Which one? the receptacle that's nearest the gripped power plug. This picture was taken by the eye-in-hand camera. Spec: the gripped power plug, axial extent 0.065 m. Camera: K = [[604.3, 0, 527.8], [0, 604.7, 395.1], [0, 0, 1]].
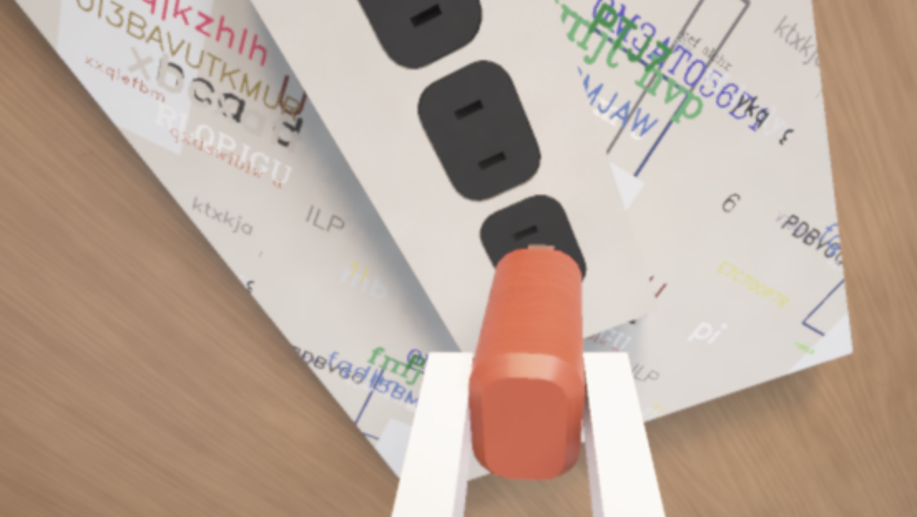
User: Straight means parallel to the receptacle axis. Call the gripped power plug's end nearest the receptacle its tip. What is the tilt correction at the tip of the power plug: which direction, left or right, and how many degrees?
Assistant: Left, 5.0°

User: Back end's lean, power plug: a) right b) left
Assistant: b

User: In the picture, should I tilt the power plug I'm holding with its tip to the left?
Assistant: Yes

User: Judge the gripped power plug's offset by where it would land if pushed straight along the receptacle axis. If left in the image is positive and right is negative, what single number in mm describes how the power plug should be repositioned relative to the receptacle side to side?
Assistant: +1.3 mm

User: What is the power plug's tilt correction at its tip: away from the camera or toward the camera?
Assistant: The tip needs 1.5° toward the camera.

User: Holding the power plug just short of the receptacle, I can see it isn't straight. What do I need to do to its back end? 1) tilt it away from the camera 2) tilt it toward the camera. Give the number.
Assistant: 1

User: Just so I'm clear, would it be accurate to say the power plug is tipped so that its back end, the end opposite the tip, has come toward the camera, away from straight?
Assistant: Yes

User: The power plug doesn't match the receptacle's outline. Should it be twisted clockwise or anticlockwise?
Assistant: anticlockwise
